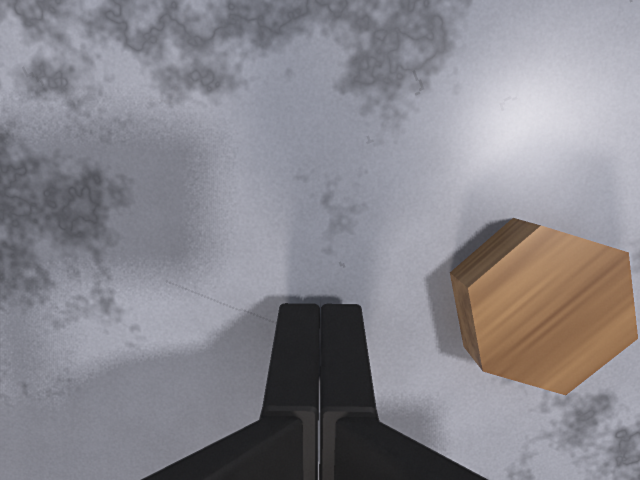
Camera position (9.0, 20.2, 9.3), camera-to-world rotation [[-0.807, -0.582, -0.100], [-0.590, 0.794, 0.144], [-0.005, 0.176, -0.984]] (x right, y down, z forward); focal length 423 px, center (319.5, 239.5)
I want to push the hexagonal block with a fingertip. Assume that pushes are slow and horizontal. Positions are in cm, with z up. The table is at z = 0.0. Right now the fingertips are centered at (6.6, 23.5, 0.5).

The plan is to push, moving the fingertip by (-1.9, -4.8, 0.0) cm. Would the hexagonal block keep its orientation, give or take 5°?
No
